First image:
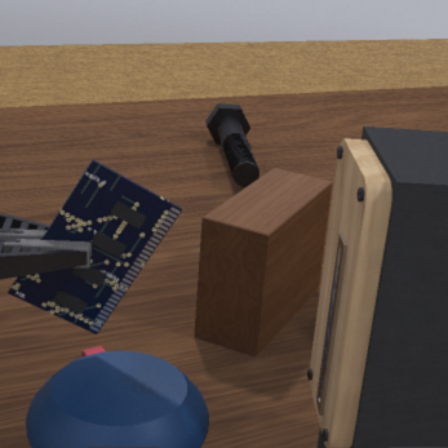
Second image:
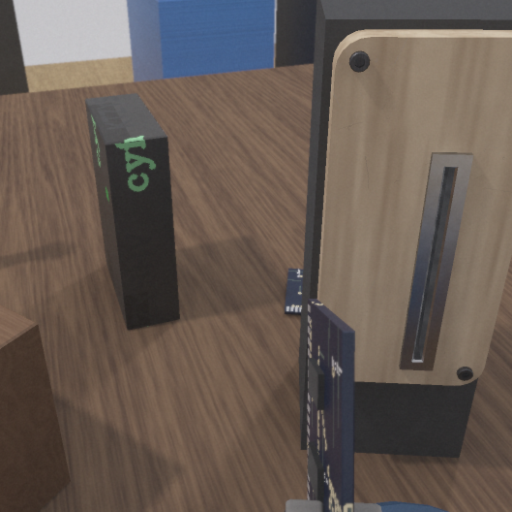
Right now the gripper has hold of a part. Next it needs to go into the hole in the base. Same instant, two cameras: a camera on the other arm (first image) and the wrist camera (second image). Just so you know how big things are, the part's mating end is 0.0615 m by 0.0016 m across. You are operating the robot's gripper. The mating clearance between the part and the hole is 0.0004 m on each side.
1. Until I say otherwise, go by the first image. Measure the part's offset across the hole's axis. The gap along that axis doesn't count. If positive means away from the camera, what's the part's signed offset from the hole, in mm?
+30.6 mm

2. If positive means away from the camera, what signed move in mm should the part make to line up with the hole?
-30.6 mm

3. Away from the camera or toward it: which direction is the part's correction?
Toward the camera.

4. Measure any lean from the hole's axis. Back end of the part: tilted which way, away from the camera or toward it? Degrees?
Toward the camera, 19°

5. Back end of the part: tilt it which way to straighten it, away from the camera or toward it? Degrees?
Away from the camera, 19°

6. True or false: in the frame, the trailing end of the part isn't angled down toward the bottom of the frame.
True

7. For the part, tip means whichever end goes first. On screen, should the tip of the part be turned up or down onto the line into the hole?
up

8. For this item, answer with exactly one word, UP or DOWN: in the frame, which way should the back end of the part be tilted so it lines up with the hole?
DOWN

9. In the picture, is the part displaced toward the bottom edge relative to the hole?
No
